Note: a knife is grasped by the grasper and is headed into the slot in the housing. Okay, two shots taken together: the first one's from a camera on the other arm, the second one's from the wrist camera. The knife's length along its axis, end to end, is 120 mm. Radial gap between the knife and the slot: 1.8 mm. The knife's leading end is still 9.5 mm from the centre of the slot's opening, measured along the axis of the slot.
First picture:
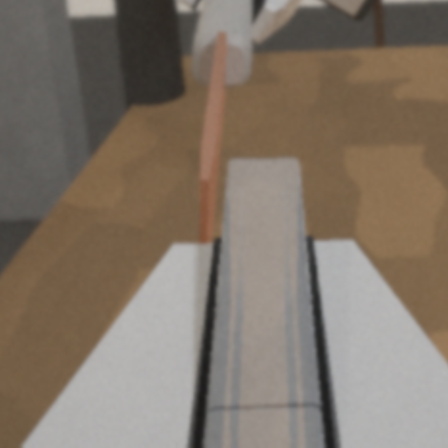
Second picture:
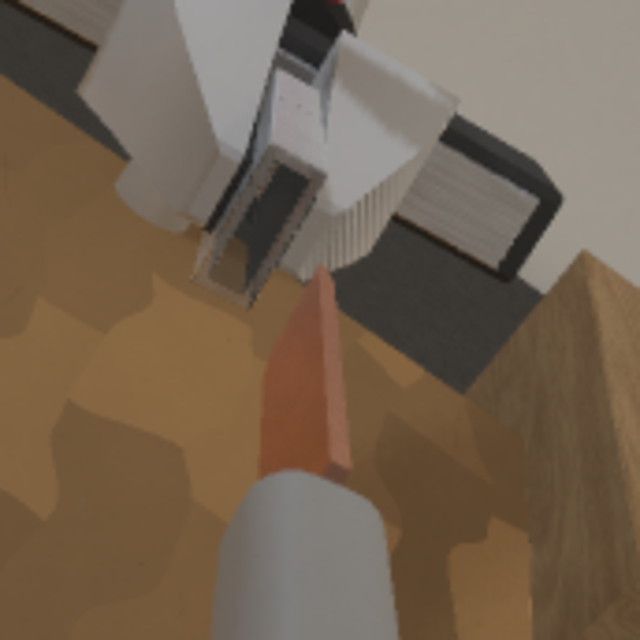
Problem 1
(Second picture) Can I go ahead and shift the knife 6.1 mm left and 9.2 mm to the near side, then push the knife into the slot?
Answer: Not yet. Turn the knife 3 deg clockwise, as seen from its back end. Then make that move, and push it straight in.
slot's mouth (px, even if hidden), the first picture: (263, 231)
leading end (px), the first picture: (203, 223)
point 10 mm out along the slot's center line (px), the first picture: (263, 191)
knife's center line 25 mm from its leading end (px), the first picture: (212, 143)
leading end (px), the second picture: (297, 310)
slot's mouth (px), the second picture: (259, 229)
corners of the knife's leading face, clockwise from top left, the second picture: (318, 263), (326, 266), (277, 357), (270, 354)
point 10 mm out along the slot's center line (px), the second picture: (257, 248)
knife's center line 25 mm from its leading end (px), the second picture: (298, 379)
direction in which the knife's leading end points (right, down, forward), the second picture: [-0.07, -0.35, 0.93]
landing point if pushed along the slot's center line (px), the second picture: (297, 290)
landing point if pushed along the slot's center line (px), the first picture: (198, 263)

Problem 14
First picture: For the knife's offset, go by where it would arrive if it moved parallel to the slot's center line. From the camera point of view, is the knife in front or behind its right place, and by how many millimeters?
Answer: Behind, 6.1 mm

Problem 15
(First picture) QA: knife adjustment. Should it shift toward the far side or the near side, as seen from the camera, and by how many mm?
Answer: Near side, 6.1 mm

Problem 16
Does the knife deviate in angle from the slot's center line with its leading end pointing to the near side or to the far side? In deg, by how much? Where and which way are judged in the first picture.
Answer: 1 deg to the near side
